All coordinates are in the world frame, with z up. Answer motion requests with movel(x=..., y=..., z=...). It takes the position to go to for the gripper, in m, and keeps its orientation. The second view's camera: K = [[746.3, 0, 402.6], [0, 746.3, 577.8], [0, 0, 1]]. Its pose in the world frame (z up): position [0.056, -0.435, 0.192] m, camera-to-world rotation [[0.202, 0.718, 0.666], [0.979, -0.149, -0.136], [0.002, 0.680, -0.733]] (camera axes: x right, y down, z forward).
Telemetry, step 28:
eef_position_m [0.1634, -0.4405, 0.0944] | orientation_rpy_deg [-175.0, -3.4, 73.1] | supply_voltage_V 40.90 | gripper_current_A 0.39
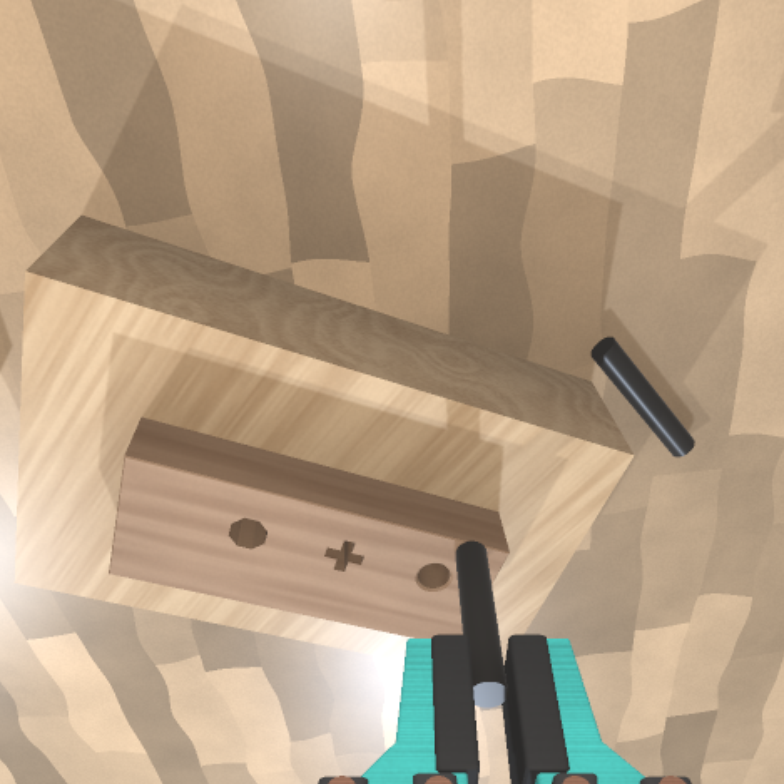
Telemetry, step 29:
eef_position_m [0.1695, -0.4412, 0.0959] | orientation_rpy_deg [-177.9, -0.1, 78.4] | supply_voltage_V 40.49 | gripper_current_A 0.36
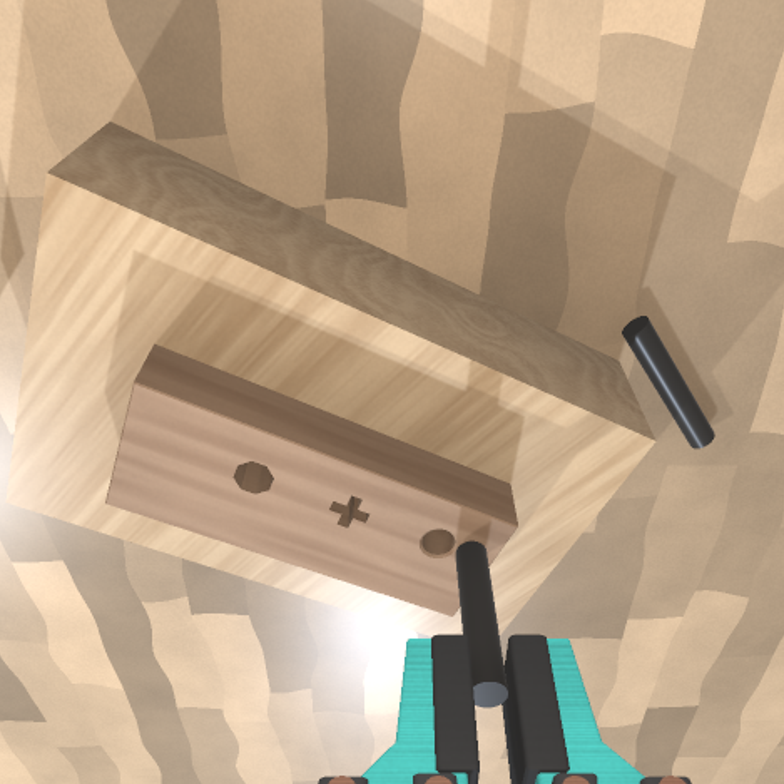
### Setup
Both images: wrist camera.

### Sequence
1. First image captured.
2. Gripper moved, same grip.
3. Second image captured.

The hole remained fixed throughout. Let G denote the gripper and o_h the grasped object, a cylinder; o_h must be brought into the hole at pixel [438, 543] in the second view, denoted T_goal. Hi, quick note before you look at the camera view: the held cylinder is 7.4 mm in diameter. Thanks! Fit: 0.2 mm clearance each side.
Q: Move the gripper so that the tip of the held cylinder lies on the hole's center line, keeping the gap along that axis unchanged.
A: movel(x=0.1665, y=-0.4483, z=0.0959)
